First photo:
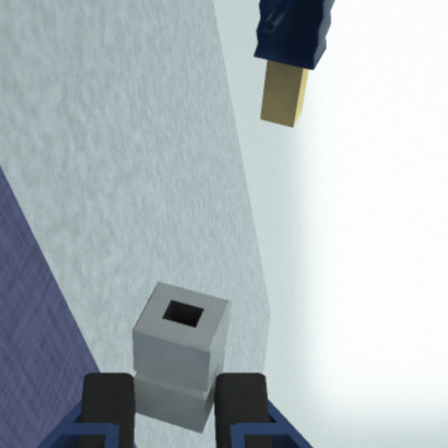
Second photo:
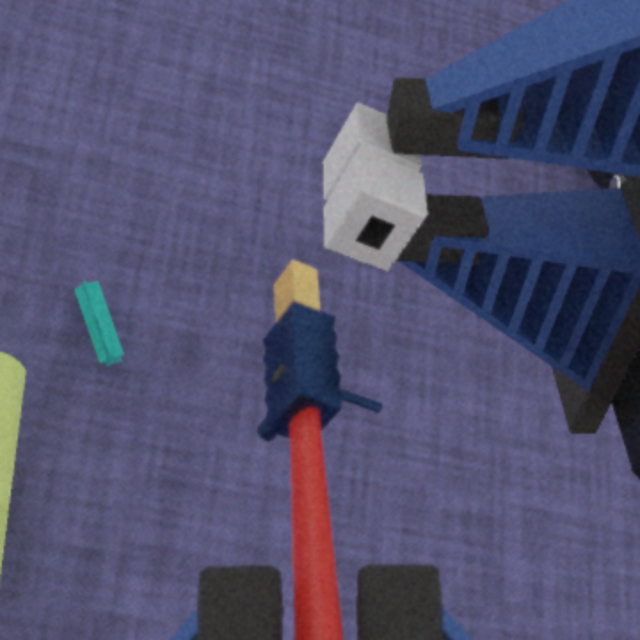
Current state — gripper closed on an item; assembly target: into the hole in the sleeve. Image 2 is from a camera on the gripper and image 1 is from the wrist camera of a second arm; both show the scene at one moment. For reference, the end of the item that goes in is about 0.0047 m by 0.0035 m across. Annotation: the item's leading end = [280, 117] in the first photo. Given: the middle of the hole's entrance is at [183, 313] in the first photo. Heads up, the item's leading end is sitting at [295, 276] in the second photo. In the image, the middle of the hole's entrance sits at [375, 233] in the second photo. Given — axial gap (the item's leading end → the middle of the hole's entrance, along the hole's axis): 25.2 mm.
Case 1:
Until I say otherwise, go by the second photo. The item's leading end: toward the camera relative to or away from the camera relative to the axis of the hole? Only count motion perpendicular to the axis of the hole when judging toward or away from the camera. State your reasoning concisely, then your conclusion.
The second photo: tip at [295, 276], hole at [375, 233]
The first photo: tip at [280, 117], hole at [183, 313]
Let g be the gap along the axis, d the offset away from the second photo's camera, and s the offset to the right in the second photo
s ≈ -11.0 mm
In the second photo it looks 4.5 mm out along the axis: 0.63 g + 0.78 d + 0.04 s = 4.5
In the first photo it looks 11.7 mm across the axis (right is positive): -0.98 d + 0.2 s = 11.7
Solving: g = 25.4 mm, d = -14.2 mm
=> Toward

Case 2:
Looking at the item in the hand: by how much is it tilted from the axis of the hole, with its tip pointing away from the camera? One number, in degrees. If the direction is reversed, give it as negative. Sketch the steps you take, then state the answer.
Tip at [295, 276]
30 mm back along its center line: [307, 468]
If it were straight, that would be at [293, 464]
The difference has a component of 5.3 px away from the camera
At about 5.83 px/mm, that's 5.3 / 5.83 = 0.9 mm
Its rear end leans asin(0.9 / 30) = 2° that way, so its tip points toward the camera
=> -2

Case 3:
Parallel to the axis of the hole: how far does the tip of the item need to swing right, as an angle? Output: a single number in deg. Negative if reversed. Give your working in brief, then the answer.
Tip at [295, 276]
30 mm back along its center line: [307, 468]
If it were straight, that would be at [293, 464]
The difference has a component of 13.5 px right
At about 9.31 px/mm, that's 13.5 / 9.31 = 1.5 mm
Its rear end leans asin(1.5 / 30) = 3° that way, so its tip points left
=> 3

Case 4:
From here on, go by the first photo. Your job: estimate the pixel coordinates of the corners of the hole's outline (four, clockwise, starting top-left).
[171, 299], [204, 308], [195, 328], [161, 318]

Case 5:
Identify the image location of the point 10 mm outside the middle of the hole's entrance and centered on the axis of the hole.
[185, 264]

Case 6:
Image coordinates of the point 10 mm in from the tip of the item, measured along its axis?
[291, 45]

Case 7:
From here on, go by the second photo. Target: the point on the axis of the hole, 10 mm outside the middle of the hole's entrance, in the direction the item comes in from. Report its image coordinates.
[378, 278]

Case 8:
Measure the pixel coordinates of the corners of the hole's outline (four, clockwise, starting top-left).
[371, 215], [396, 224], [379, 250], [354, 241]

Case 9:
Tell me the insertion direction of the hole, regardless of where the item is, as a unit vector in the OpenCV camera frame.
[-0.01, -0.79, 0.61]

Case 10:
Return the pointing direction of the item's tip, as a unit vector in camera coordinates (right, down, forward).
[-0.06, -0.81, 0.59]

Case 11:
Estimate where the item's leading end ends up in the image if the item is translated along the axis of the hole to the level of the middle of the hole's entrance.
[296, 154]

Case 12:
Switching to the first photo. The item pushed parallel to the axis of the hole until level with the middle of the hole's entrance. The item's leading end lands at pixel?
[257, 256]
